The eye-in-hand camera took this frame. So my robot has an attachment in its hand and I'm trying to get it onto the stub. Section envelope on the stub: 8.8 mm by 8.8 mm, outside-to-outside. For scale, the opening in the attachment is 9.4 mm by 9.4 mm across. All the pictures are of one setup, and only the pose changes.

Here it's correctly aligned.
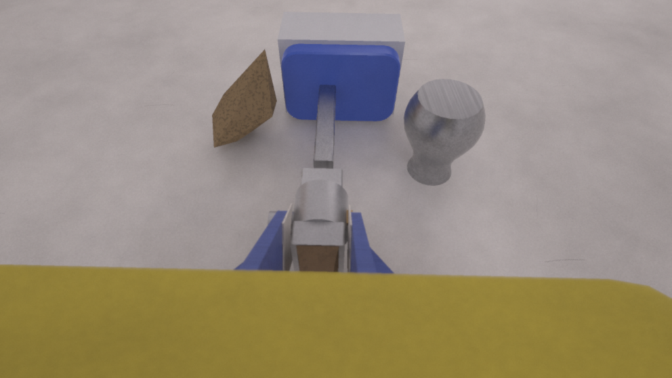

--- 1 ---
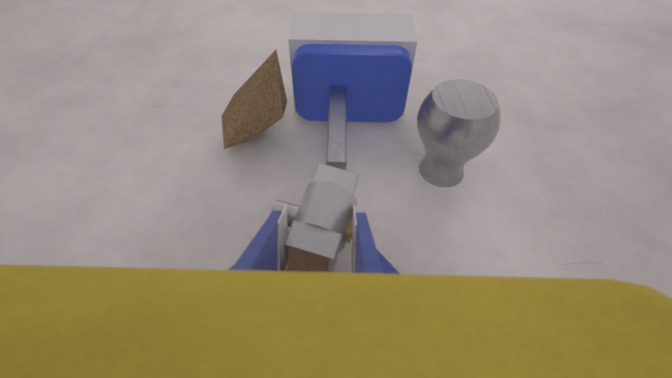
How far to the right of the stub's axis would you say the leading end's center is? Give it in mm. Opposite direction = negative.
0.6
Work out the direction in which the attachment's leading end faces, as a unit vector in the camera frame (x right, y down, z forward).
[0.28, -0.82, 0.50]
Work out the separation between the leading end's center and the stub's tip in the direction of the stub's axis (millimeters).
7.5 mm

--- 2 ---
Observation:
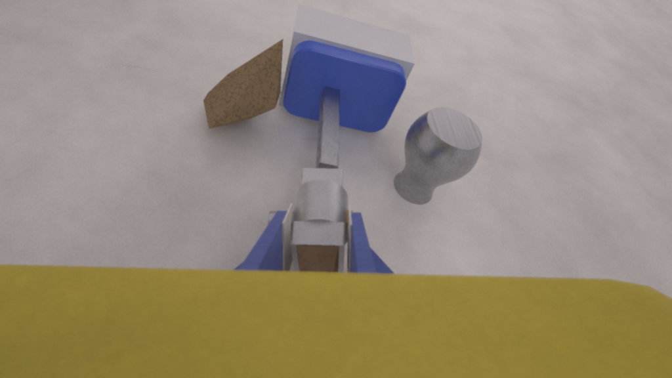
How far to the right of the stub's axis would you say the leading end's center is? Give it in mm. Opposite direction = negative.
-1.5
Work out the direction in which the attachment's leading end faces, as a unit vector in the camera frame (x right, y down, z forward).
[0.02, -0.77, 0.64]
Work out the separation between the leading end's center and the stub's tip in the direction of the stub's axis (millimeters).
6.5 mm

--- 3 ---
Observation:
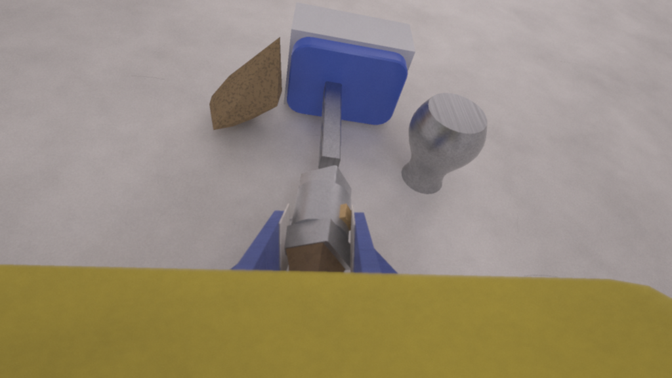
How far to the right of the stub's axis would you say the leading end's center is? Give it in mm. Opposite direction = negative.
-0.8
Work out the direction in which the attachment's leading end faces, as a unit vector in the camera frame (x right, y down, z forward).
[0.09, -0.76, 0.64]
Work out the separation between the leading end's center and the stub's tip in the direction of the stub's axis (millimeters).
9.1 mm

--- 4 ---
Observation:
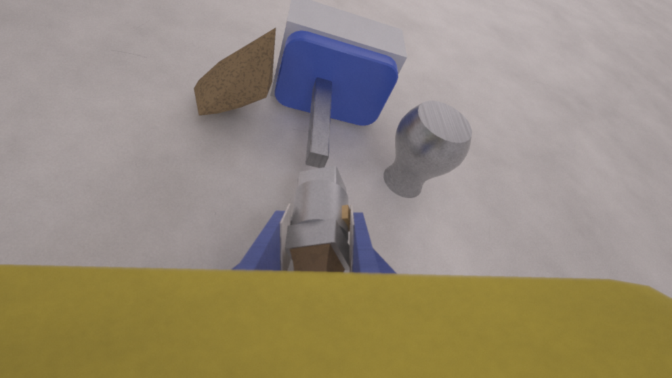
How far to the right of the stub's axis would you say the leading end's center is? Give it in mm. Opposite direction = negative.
3.1
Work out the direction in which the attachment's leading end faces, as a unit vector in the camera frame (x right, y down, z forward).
[0.02, -0.77, 0.64]
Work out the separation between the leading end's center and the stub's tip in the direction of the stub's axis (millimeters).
9.6 mm

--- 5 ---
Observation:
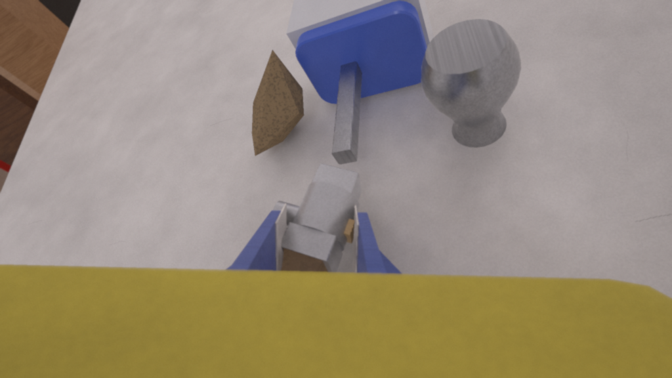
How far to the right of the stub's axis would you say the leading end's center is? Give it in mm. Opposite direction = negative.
-0.7
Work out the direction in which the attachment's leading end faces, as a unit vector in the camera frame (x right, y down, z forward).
[0.34, -0.84, 0.42]
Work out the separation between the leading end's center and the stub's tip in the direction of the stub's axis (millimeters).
9.6 mm
